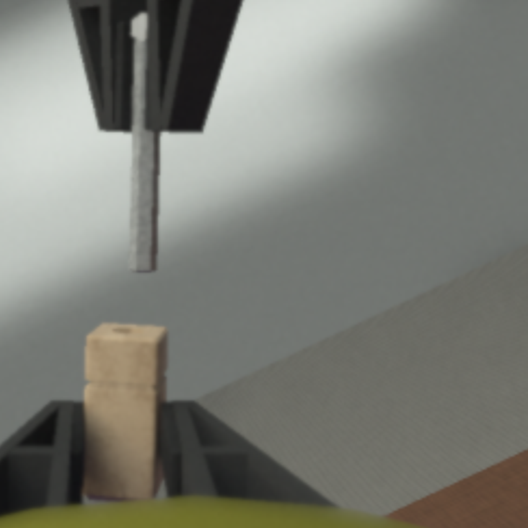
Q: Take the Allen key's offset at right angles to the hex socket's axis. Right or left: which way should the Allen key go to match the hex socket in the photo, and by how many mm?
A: Left, 1.9 mm
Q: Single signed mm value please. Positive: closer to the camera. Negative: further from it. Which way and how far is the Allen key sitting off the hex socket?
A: -12.4
